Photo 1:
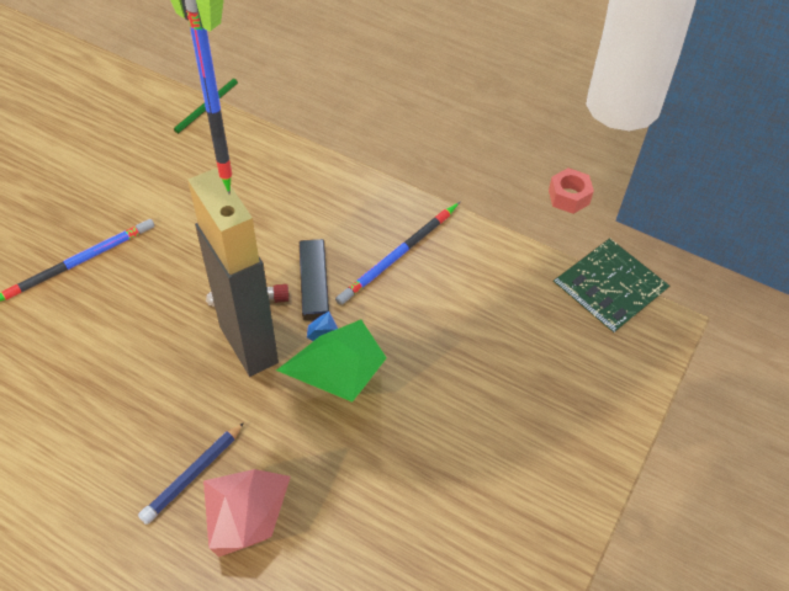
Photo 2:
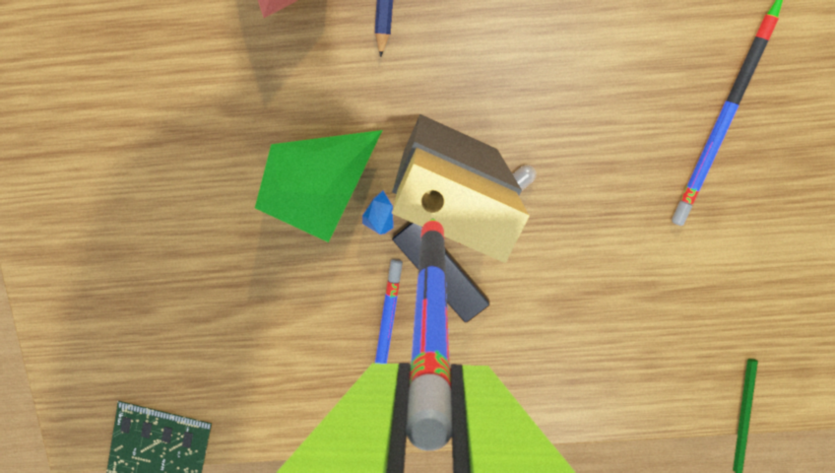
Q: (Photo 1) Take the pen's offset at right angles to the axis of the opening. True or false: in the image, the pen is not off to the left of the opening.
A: True

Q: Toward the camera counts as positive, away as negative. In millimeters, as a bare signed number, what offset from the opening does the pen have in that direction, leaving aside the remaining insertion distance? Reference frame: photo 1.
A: -2.8
